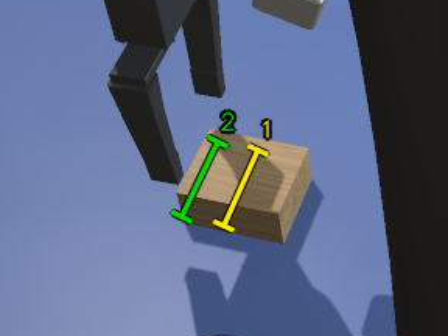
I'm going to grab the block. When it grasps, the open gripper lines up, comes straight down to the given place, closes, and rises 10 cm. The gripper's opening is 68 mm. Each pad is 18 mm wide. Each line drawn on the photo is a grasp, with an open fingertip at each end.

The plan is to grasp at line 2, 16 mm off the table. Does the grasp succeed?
Yes
